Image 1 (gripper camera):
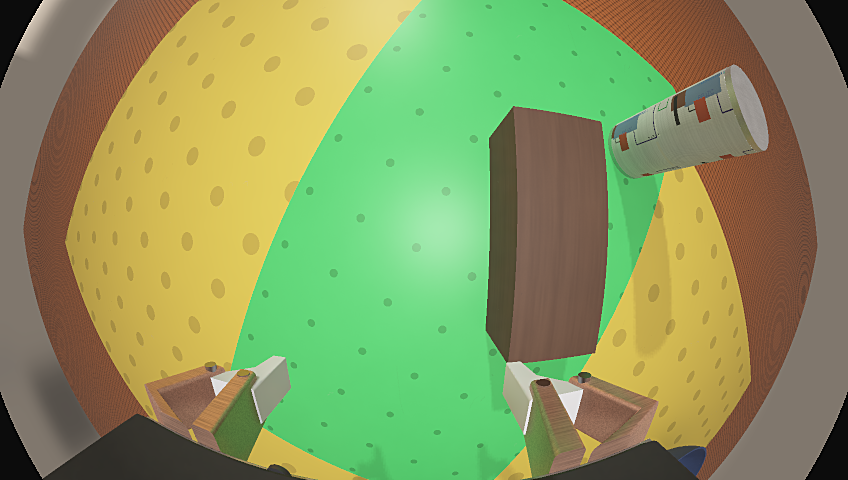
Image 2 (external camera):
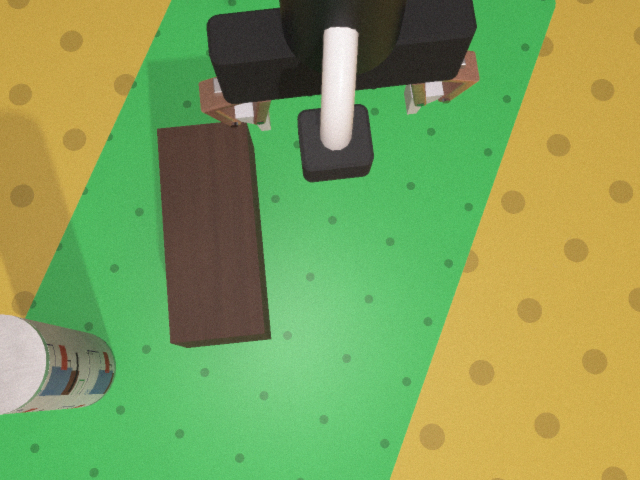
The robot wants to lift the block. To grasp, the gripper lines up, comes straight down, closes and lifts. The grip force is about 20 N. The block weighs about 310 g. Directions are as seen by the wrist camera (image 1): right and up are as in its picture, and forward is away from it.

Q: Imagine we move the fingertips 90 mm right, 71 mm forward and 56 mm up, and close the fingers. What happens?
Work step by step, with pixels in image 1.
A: Open fingertips: (485, 233) and (600, 234)
Their height above the table: 36 mm
Way in: clear.
The fingers overlap it by 23 mm from their tips.
Width at the pads: 60 mm
Once gripped, the pads press on it head-on.
Weight: about 310 g
Center of mass: (544, 236), 3 mm horizontally from the middle of where it's gripped
The pads can hold that.
Answer: It's held firmly, and lifts cleanly.
